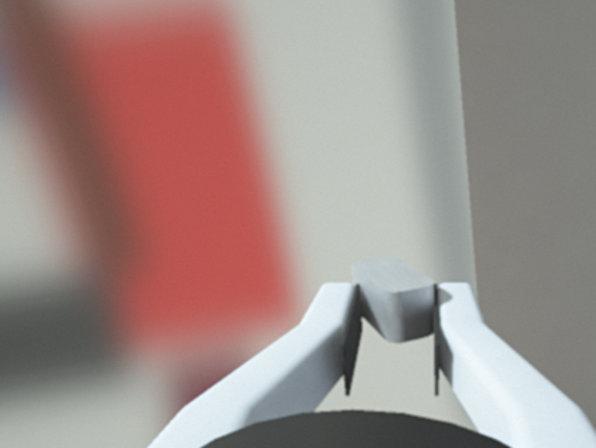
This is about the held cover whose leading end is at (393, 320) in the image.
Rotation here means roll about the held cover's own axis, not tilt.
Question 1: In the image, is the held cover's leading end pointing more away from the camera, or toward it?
Away
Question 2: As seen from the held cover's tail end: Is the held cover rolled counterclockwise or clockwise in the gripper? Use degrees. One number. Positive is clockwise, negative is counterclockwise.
-27.0
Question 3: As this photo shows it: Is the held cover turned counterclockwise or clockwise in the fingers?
Counterclockwise
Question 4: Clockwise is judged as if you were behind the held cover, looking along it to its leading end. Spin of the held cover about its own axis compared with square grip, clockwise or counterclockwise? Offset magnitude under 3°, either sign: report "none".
Counterclockwise
